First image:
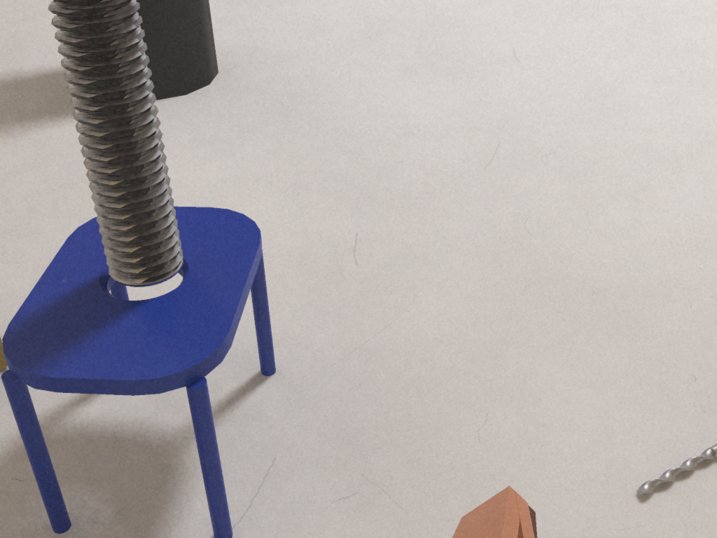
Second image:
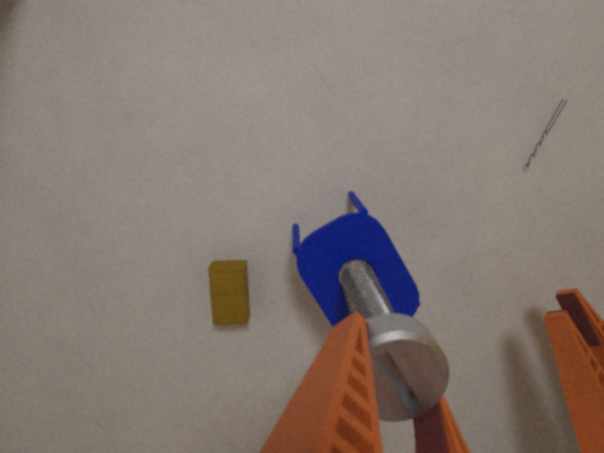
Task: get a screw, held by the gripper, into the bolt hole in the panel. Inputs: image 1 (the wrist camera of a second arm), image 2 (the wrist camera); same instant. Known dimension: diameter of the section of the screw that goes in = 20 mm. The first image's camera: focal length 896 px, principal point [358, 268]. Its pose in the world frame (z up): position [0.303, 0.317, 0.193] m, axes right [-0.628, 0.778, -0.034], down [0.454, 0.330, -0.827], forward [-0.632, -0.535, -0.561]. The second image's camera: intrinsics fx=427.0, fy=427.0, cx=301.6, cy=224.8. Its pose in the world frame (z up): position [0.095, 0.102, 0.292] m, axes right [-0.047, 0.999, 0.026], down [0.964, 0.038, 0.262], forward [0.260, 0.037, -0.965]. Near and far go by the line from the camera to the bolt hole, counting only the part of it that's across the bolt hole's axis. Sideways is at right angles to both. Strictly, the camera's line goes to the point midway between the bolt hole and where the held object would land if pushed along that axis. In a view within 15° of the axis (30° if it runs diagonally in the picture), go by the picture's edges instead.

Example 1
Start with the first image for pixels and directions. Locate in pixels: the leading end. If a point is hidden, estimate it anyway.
[147, 267]

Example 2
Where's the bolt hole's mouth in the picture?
[144, 274]

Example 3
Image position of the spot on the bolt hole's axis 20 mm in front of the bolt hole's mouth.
[131, 209]

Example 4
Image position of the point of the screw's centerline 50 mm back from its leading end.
[111, 92]

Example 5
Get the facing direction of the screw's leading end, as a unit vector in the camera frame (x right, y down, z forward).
[0.03, 0.83, 0.56]

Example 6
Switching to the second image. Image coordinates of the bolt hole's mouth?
[356, 277]

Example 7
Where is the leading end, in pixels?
[356, 276]

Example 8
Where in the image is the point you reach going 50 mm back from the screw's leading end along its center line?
[372, 316]

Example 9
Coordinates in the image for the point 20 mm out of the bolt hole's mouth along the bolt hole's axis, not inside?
[361, 291]

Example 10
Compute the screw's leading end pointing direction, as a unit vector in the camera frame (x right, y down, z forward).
[-0.03, -0.26, 0.96]

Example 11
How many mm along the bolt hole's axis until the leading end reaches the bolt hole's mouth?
1.5 mm

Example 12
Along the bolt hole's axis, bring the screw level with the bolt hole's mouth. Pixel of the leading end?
[356, 275]

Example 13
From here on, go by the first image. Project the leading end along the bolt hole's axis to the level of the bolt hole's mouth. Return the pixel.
[148, 272]

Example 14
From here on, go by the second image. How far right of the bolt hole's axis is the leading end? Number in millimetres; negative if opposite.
0.5

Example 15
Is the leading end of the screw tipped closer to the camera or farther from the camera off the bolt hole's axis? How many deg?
0°
